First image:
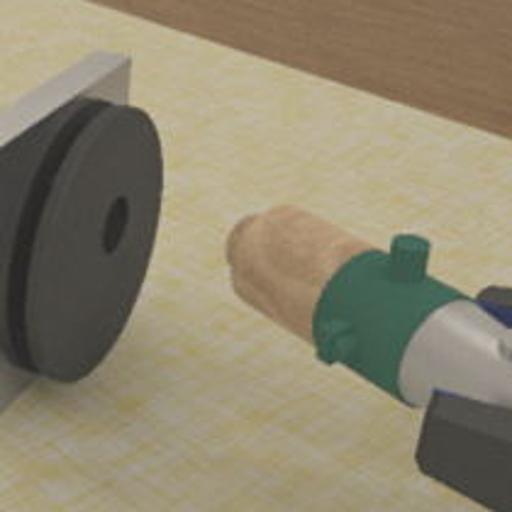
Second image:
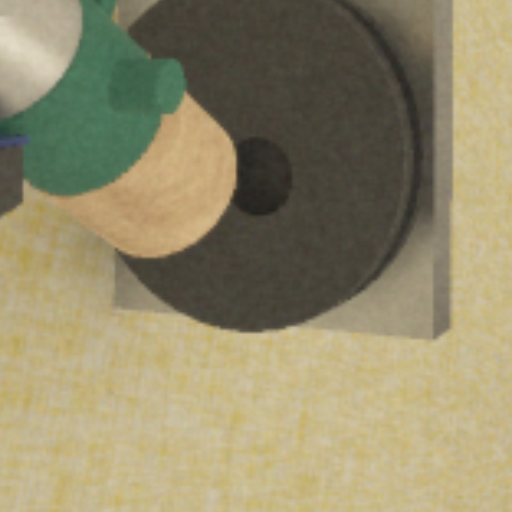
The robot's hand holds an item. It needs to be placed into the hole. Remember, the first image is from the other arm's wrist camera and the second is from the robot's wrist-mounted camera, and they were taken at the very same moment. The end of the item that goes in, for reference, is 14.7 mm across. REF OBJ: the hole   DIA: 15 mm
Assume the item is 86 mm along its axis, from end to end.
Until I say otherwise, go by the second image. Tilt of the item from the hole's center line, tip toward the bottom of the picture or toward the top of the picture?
Down
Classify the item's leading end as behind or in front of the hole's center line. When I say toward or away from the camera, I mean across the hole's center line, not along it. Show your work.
The second image: tip at (187, 202), hole at (256, 177)
The first image: tip at (248, 241), hole at (115, 225)
Let g be the gap along the axis, d the offset away from the second image's camera, and s the offset downward in the second image
s ≈ 1.2 mm
In the second image it looks 12.0 mm out along the axis: 0.48 g + 0.88 d = 12.0
In the first image it looks 30.5 mm out along the axis: 0.94 g + 0.25 d + 0.25 s = 30.5
Solving: g = 33.3 mm, d = -4.5 mm
So: In front
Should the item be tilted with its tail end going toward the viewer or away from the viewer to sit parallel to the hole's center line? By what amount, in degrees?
Away, 10°
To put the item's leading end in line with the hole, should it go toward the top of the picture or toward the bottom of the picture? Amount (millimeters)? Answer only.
Up, 1.2 mm
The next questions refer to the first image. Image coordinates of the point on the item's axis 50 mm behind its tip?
(415, 337)
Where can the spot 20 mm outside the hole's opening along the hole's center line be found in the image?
(191, 245)
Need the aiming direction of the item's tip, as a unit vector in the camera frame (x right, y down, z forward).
[-0.51, -0.39, 0.77]
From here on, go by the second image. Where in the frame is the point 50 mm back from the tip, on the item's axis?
(29, 66)
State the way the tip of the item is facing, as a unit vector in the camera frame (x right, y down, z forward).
[0.28, 0.52, 0.81]
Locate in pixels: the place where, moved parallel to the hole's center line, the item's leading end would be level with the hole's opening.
(279, 177)
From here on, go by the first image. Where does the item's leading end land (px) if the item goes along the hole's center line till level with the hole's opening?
(116, 207)
